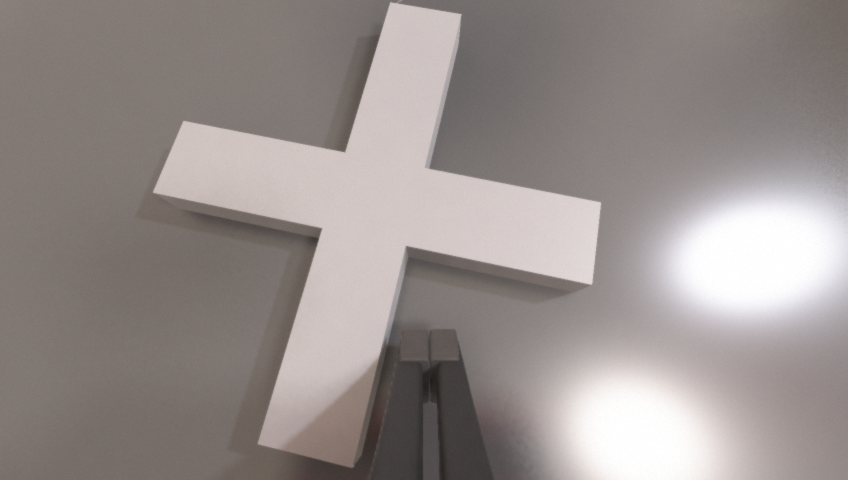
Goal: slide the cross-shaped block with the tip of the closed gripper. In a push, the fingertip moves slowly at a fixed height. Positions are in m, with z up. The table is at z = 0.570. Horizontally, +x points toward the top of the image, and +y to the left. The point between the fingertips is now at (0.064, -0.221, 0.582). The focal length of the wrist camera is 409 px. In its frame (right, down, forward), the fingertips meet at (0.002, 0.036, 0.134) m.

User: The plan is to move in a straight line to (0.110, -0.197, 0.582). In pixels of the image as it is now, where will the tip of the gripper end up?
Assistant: (362, 217)

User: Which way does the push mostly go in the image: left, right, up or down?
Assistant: up

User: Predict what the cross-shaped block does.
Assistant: It slides, and turns clockwise by about 10° (seen from above).
